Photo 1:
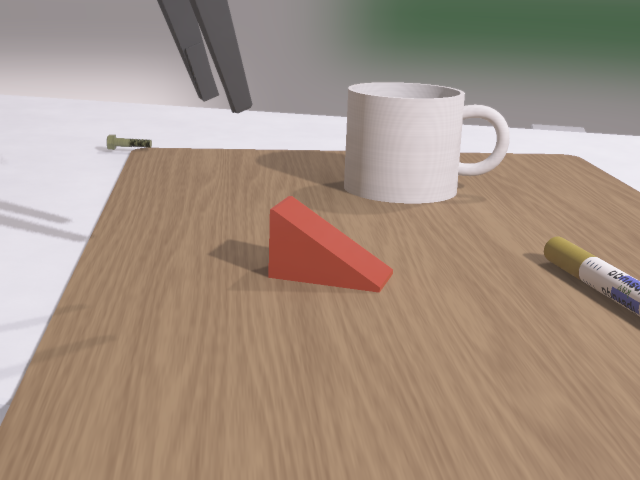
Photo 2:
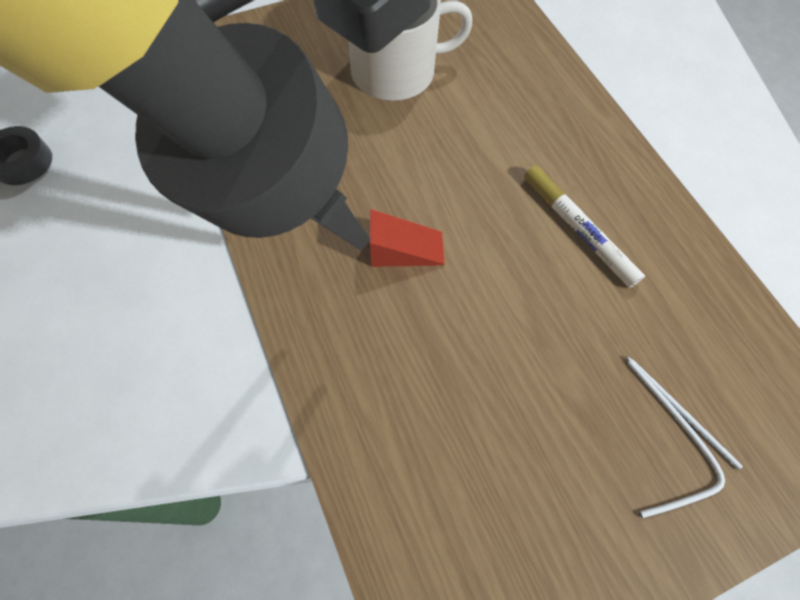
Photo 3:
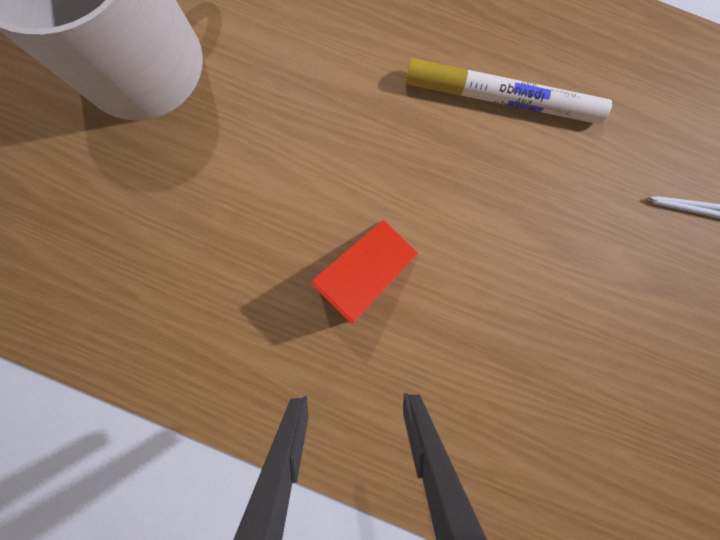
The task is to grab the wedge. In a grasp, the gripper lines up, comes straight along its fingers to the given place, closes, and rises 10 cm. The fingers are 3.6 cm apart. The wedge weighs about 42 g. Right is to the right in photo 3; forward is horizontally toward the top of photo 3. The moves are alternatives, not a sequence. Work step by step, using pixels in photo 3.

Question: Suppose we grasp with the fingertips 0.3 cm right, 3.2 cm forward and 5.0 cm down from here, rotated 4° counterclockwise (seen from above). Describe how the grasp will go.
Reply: Open fingertips: (327, 319) and (395, 313)
Their height above the table: 4.9 cm
Way in: clear.
Between the pads: nothing. They close 0.9 cm short of it.
Answer: The fingers miss it, and close on air.

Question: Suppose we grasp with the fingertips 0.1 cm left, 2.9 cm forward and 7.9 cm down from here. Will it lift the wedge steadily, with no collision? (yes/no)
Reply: Open fingertips: (324, 320) and (382, 318)
Their height above the table: 2.0 cm
Way in: clear.
The fingers overlap it by 1.6 cm from their tips.
They meet a corner or a slope.
That's too steep for friction to hold.
Answer: no
